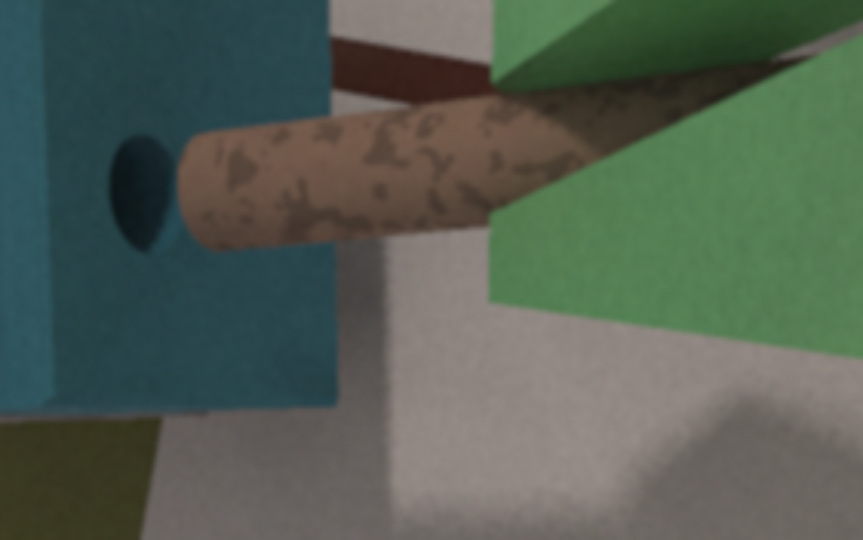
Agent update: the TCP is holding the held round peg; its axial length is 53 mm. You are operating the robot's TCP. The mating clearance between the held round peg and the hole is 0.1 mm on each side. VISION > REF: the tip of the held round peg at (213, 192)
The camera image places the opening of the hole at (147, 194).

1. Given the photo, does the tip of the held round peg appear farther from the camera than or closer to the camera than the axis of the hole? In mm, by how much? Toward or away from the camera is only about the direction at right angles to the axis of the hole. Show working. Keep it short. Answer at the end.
Tip at (213, 192), hole at (147, 194)
Gap along the axis ≈ 4.8 mm
Pushed straight in, it lands at (159, 198)
Its miss has a component of 12.0 px farther from the camera
Scale that way ≈ 8.83 px/mm
Offset = 12.0 / 8.83 = 1.4 mm
So: farther, 1.4 mm

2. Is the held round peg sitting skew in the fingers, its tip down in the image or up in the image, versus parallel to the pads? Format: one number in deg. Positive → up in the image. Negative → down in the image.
0

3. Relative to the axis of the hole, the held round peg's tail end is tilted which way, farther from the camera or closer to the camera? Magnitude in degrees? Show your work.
If it were straight, the held round peg would be seen about 53° from end-on
It's seen about 54° from end-on
Its tail end leans 54 - 53 = 1° farther from the camera, so its tip points closer to the camera
So: farther, 1°

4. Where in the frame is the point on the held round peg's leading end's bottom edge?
(220, 251)

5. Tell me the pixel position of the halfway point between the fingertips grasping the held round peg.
(569, 162)

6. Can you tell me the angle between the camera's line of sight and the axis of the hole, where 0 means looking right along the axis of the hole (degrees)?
51°

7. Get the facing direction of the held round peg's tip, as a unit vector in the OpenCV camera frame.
[-0.86, -0.02, 0.51]

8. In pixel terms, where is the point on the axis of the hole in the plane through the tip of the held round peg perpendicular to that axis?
(201, 189)
